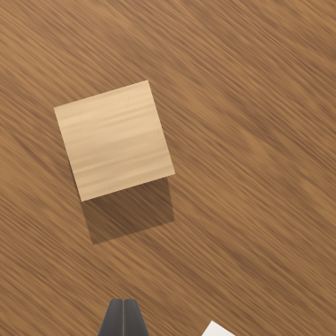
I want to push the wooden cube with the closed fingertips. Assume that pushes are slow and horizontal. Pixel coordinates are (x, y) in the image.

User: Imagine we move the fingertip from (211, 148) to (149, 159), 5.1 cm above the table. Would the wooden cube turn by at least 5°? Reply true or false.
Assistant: true
